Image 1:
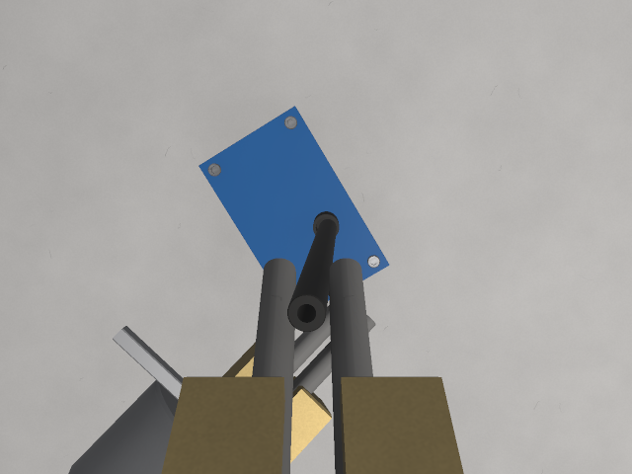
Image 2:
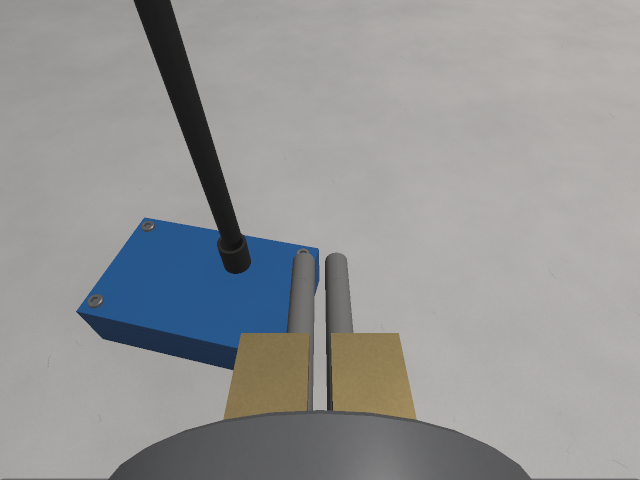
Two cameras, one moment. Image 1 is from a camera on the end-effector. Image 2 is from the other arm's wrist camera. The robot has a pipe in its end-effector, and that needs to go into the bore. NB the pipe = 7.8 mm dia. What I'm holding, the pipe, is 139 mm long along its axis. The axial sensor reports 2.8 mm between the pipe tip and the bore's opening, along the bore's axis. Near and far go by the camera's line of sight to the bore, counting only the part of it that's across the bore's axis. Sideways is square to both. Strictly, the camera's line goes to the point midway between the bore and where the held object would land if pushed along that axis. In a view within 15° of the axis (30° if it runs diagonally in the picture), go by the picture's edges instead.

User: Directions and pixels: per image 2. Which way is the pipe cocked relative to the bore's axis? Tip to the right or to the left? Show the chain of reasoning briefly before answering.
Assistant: Tip at (231, 236)
50 mm back along its center line: (195, 129)
If it were straight, that would be at (199, 127)
The difference has a component of 4.7 px to the left
At about 3.45 px/mm, that's 4.7 / 3.45 = 1.4 mm
Its rear end leans asin(1.4 / 50) = 2° that way, so its tip points to the right
Answer: right

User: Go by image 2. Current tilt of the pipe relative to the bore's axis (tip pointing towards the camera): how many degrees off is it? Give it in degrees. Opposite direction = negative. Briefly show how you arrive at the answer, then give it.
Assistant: If it were straight, the pipe would be seen about 43° from end-on
It's seen about 42° from end-on
Its rear end leans 43 - 42 = 1° nearer to the camera, so its tip points further from the camera
Answer: -1
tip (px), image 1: (327, 228)
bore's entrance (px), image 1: (326, 227)
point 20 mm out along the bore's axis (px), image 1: (325, 233)
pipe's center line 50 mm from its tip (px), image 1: (323, 245)
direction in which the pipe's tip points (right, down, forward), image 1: [0.06, -0.14, 0.99]
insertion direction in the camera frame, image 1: [0.03, -0.14, 0.99]
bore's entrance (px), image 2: (231, 242)
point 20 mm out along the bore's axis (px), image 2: (220, 206)
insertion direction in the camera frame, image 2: [0.02, 0.65, 0.76]
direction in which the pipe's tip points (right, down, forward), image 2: [0.04, 0.63, 0.78]
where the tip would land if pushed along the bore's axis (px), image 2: (232, 241)
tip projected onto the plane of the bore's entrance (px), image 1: (327, 227)
